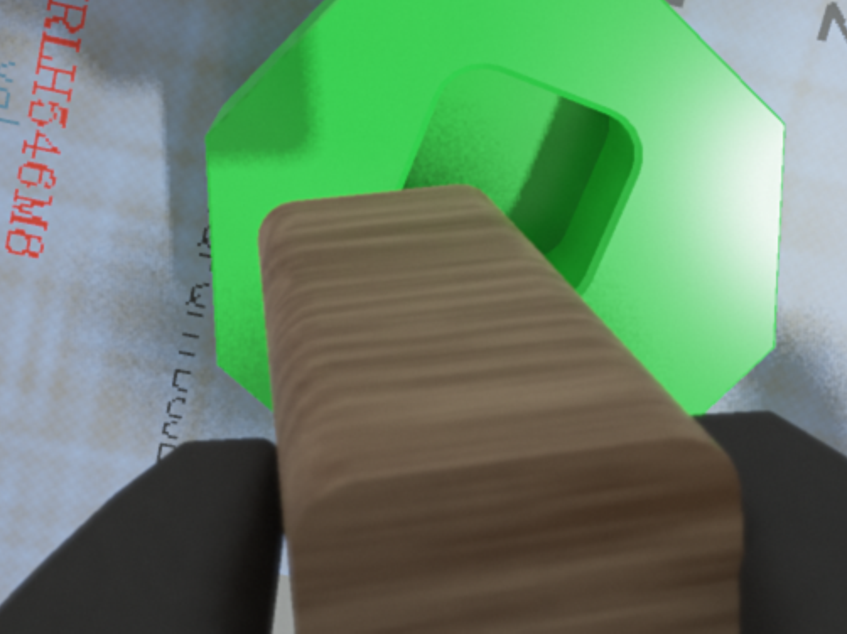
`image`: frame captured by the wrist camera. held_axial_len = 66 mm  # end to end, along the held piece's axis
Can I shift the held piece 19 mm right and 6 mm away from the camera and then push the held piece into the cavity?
No. Tilt the held piece's rear end 7° left, pivoting on its leading end. Roll it 25° clockwise, as seen from its rear end. Then make that move, and guide it straight in.
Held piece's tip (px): (384,307)
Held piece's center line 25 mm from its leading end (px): (419,394)
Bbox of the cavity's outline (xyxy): [378, 56, 650, 317]
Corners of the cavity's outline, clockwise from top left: (456,56), (650,132), (569,317), (378,247)
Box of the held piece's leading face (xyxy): [253, 180, 506, 434]
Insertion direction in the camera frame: [-0.06, -0.21, 0.97]
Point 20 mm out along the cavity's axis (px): (530,229)
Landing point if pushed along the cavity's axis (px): (382,179)
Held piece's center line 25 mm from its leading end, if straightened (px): (386,409)
